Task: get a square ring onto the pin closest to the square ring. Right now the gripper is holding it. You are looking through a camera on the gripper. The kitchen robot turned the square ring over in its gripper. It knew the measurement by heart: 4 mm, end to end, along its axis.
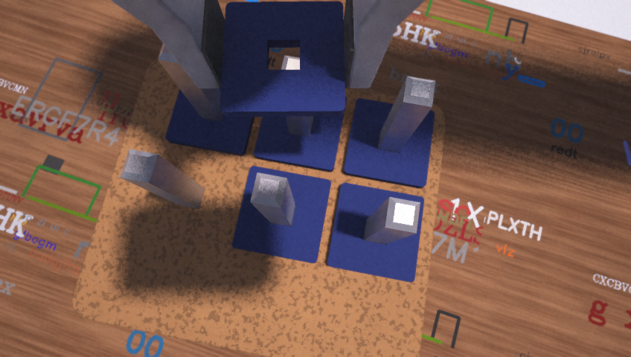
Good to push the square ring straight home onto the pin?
Not yet. Roll the square ring 11° clockwise, as seen from its rear end. Move the square ring 3 mm right. Then guide it straight on.

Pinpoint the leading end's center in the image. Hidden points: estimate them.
[284, 61]

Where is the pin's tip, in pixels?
[295, 67]

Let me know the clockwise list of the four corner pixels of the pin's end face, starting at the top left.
[288, 58], [305, 60], [302, 76], [284, 73]

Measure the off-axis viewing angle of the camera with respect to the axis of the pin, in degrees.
30

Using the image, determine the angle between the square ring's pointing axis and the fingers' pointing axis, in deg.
1

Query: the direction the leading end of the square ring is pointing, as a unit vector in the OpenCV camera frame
[0.01, 0.22, 0.98]

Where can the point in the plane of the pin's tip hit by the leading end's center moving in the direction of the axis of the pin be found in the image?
[285, 69]
